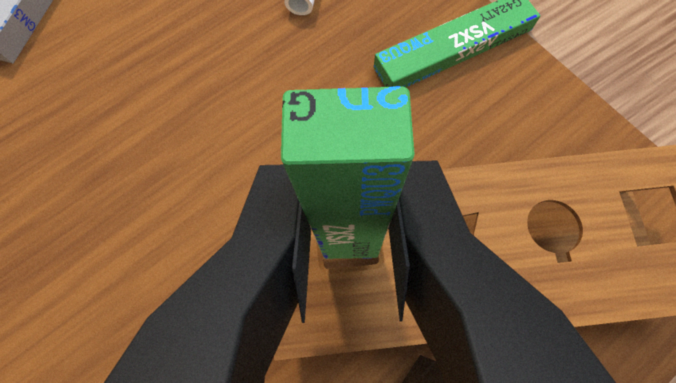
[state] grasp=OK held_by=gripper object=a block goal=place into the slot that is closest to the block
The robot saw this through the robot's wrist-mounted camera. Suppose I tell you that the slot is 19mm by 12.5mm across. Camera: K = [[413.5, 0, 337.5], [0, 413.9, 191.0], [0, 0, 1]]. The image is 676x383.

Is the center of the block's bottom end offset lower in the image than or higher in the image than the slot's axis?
higher

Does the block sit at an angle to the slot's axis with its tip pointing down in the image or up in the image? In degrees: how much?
0 deg

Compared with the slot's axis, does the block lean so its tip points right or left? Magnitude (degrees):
1 deg right

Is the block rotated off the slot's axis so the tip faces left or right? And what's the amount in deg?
1 deg right

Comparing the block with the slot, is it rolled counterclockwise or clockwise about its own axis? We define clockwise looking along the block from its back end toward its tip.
clockwise

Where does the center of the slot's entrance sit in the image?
x=350, y=248

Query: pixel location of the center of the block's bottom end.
x=350, y=241

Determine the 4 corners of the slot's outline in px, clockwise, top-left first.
x=320, y=233, x=375, y=227, x=380, y=263, x=324, y=269

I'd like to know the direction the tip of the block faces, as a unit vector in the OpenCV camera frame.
[0.03, 0.31, 0.95]

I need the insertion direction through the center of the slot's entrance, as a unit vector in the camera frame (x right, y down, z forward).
[0.01, 0.31, 0.95]

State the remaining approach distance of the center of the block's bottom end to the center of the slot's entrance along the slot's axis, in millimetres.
Hard to tell when looking along the axis: roughly 2 to 18 mm. A side view would settle it.

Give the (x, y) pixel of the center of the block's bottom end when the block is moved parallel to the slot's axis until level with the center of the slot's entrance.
x=350, y=245

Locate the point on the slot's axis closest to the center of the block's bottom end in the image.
x=350, y=244
